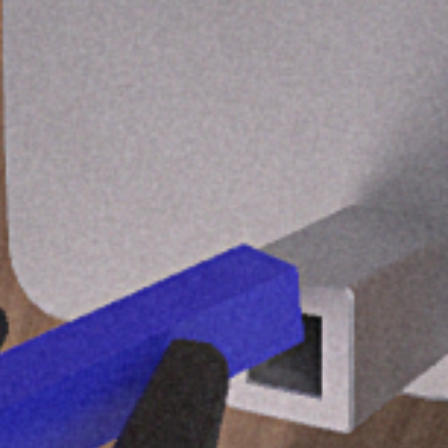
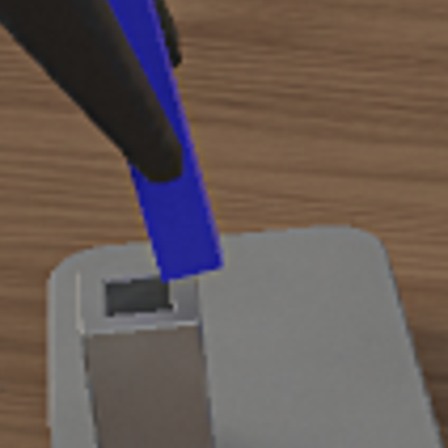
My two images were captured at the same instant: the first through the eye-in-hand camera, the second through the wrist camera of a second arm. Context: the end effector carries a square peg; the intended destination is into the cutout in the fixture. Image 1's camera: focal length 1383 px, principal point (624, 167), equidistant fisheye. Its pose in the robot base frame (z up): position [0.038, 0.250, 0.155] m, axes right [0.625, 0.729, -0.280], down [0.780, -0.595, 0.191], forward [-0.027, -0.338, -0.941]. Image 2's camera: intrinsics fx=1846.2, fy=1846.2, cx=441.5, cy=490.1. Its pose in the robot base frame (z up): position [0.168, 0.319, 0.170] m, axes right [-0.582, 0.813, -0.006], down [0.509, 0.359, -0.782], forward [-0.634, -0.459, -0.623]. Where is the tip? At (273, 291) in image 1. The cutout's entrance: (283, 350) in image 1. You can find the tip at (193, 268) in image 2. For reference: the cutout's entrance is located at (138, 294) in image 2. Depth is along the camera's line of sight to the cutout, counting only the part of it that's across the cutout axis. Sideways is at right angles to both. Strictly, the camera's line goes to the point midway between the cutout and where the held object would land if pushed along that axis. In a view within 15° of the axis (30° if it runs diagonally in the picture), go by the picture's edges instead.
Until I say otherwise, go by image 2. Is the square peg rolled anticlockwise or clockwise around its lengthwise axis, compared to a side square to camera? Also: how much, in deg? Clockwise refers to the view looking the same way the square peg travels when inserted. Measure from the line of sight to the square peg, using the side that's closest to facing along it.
Unclear from this view: somewhere between 11° clockwise and 20° anticlockwise. A closer look or another angle would help.

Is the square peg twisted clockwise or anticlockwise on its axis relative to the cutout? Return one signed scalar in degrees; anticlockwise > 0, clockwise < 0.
-2

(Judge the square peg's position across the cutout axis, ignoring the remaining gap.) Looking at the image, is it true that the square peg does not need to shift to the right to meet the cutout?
Yes

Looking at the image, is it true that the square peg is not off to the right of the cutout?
No

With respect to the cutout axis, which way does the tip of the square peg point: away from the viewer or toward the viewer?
toward

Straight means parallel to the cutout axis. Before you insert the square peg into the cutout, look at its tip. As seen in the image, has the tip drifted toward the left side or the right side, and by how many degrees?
The right side, 9 degrees

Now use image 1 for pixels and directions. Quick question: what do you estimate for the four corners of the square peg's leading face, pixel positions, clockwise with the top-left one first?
(243, 243), (297, 266), (303, 340), (250, 314)

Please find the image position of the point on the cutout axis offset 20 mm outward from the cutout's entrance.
(171, 419)

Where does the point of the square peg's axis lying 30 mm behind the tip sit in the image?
(10, 419)

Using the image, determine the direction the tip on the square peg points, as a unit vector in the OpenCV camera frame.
[0.58, -0.30, 0.76]

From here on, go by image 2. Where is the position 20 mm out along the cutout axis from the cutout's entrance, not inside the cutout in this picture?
(120, 155)

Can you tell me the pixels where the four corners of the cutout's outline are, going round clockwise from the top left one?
(104, 280), (169, 274), (172, 308), (106, 315)

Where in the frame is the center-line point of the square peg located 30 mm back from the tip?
(126, 33)

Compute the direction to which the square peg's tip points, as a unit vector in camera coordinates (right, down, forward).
[0.22, 0.91, 0.36]

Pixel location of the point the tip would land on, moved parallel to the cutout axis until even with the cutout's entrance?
(196, 293)

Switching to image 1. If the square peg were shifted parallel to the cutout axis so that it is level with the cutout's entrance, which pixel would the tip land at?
(292, 280)

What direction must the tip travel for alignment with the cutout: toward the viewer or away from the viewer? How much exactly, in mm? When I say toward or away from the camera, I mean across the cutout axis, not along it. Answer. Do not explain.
away, 5 mm

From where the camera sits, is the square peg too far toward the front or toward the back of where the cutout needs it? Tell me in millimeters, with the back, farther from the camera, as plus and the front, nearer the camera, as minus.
-5 mm

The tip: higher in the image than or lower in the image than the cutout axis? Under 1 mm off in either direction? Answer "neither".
higher
